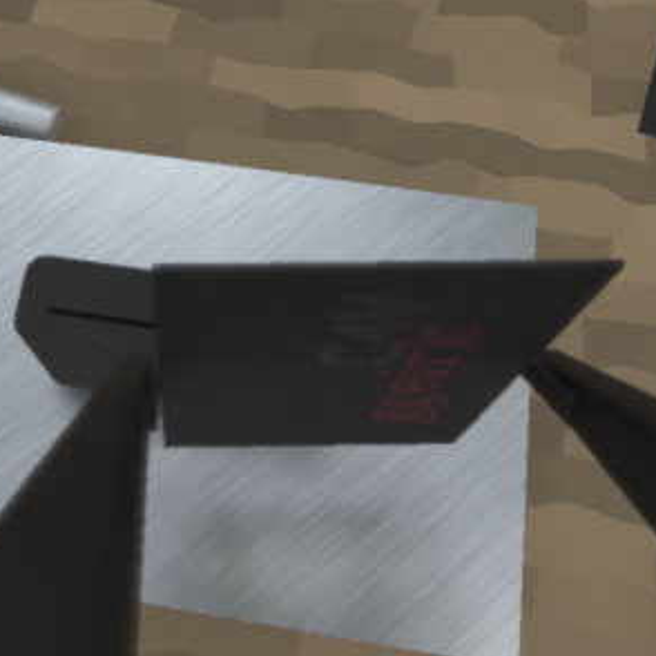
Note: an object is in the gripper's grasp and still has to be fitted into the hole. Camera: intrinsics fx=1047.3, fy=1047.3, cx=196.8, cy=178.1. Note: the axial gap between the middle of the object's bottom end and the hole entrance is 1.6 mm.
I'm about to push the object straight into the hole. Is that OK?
No. Swing the object's tail end 3 deg left and 4 deg down in the image, pivoting on its bottom. Roll it 10 deg clockwise, as seen from its tail end. Move the object 24.1 mm left and 22.5 mm up in the image. Then slide it straight in.
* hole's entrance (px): x=181, y=329
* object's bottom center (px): x=309, y=443
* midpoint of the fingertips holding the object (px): x=339, y=361
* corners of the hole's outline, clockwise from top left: x=53, y=307, x=313, y=346, x=312, y=352, x=52, y=313
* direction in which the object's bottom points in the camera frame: [-0.01, 0.46, 0.89]
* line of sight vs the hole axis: 15 deg
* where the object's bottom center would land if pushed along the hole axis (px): x=308, y=445
